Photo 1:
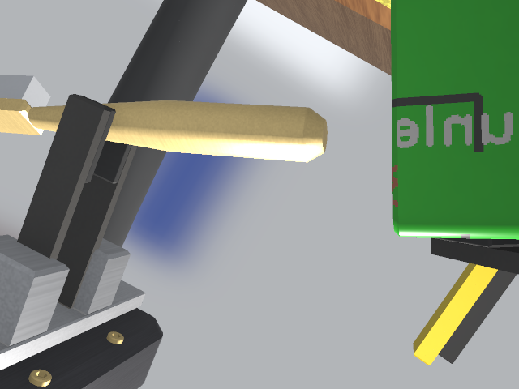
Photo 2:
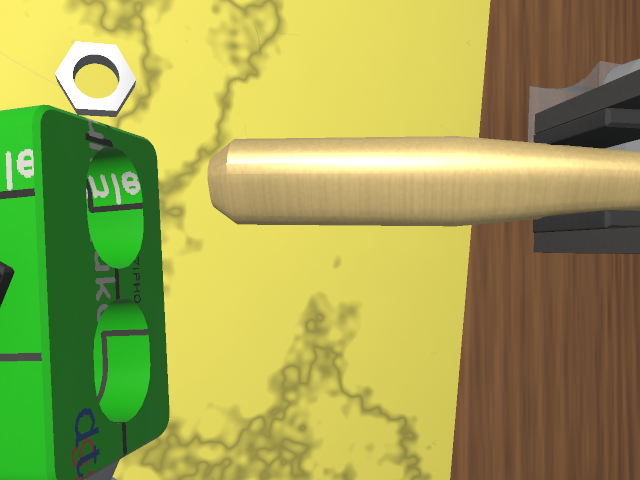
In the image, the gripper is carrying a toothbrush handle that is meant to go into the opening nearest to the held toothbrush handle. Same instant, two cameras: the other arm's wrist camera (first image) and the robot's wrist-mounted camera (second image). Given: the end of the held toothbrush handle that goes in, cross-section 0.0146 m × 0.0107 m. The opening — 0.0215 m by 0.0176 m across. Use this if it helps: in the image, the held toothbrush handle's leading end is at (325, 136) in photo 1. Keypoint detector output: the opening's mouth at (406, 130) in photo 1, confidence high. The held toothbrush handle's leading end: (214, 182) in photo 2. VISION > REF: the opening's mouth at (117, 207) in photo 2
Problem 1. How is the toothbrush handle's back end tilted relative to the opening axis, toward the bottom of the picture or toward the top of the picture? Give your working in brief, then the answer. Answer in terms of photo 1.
Leading end at (325, 136)
50 mm back along its center line: (134, 124)
If it were straight, that would be at (140, 145)
The difference has a component of 21.0 px toward the top of the picture
At about 3.81 px/mm, that's 21.0 / 3.81 = 5.5 mm
Its back end leans asin(5.5 / 50) = 6° that way, so its leading end points toward the bottom of the picture
Answer: up
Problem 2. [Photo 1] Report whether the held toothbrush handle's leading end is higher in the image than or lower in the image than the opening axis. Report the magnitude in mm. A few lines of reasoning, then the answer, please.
Leading end at (325, 136), opening at (406, 130)
Gap along the axis ≈ 18.8 mm
Pushed straight in, it lands at (407, 132)
Its miss has a component of 2.1 px toward the bottom of the picture
Scale that way ≈ 4.53 px/mm
Offset = 2.1 / 4.53 = 0.5 mm
Answer: 0.5 mm lower
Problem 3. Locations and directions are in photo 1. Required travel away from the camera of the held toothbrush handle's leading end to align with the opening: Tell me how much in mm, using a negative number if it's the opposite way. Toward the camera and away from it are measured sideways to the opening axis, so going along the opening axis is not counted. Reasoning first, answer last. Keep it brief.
Photo 1: leading end at (325, 136), opening at (406, 130)
Photo 2: leading end at (214, 182), opening at (117, 207)
Let g be the gap along the axis, d the offset away from photo 1's camera, and s the offset downward in photo 1
s ≈ 0.5 mm
In photo 1 it looks 18.6 mm out along the axis: 1.0 g - 0.05 d = 18.6
In photo 2 it looks -2.8 mm across the axis (down is positive): -0.97 d - 0.22 s = -2.8
Solving: g = 18.7 mm, d = 2.8 mm
Answer: -2.8
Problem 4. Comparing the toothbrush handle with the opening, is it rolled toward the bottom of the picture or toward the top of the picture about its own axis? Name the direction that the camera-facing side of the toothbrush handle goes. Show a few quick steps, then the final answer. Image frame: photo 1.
Across its leading end, its midline runs from (323, 147) to (326, 125)
Matched to the opening, that would run from (323, 150) to (326, 122)
So it's rolled about 30° toward the top of the picture
Answer: up
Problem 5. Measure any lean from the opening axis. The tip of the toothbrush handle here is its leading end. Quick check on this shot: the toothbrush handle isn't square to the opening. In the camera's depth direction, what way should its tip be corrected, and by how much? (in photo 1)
Toward the camera, 3°
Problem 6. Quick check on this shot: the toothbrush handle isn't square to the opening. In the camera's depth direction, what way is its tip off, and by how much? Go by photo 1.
Away from the camera, 3°
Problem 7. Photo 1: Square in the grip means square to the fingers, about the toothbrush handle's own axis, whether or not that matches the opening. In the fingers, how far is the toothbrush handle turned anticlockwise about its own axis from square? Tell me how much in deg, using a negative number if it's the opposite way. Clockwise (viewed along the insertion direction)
30
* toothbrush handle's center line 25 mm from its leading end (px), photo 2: (362, 182)
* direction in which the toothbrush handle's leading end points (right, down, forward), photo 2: [-0.99, -0.01, 0.15]
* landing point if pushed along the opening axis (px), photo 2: (115, 191)
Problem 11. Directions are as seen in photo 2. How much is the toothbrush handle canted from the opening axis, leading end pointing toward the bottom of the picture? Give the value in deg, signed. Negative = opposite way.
-5
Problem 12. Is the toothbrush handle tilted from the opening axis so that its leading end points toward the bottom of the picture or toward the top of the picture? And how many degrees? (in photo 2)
5° up
